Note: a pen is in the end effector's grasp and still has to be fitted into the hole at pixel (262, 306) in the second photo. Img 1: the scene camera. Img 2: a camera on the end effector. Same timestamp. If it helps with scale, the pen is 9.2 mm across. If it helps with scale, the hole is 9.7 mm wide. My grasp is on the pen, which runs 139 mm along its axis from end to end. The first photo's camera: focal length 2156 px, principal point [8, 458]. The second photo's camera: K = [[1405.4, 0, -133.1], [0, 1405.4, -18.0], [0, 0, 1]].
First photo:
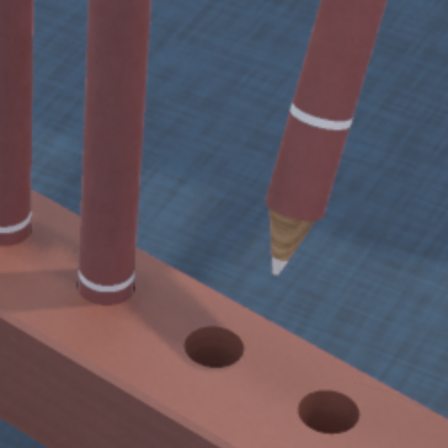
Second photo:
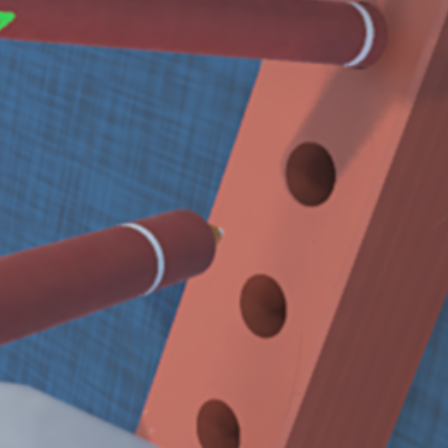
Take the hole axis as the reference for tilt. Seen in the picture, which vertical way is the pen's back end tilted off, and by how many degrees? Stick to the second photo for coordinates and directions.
Down, 8°

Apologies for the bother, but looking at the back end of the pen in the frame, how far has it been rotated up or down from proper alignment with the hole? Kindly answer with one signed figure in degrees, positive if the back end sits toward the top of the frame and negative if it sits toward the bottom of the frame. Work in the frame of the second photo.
-8°

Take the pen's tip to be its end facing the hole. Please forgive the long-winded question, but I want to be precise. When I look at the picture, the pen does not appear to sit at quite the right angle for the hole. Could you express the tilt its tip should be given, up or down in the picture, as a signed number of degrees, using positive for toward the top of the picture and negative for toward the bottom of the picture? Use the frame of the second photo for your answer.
-8°

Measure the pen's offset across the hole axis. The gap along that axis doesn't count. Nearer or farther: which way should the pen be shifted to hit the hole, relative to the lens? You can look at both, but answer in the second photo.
Farther

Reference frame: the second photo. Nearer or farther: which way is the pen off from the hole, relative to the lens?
Nearer

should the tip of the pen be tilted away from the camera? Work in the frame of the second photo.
no

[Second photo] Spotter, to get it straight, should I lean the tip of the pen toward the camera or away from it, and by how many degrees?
Toward the camera, 19°

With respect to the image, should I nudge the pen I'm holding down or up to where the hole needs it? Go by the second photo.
down
